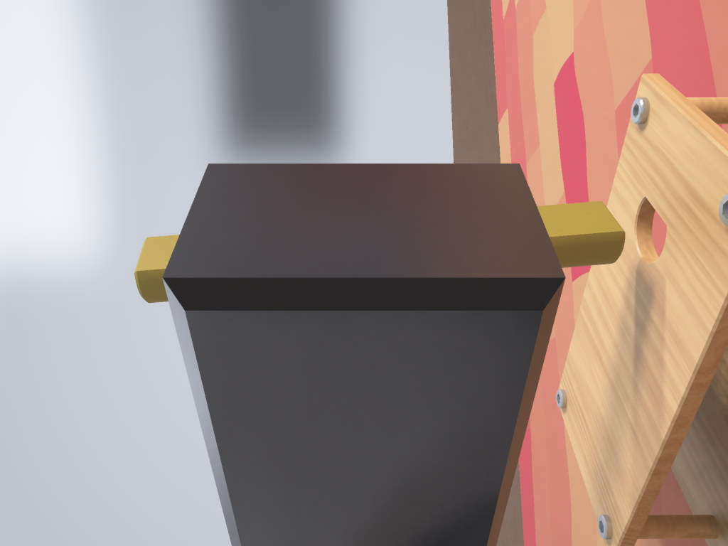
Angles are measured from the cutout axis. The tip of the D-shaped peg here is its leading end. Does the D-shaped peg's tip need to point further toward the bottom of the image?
Yes
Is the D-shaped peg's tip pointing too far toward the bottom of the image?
No
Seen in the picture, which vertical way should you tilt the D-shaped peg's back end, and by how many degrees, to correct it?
Up, 4.6°
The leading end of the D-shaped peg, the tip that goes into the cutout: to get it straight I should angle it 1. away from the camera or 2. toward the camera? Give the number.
2
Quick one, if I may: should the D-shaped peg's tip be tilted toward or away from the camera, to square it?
Toward
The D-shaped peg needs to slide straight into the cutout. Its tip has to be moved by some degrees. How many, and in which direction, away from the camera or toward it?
3.3 degrees, toward the camera.
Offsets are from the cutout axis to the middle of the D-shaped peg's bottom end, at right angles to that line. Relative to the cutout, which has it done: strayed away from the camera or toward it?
toward
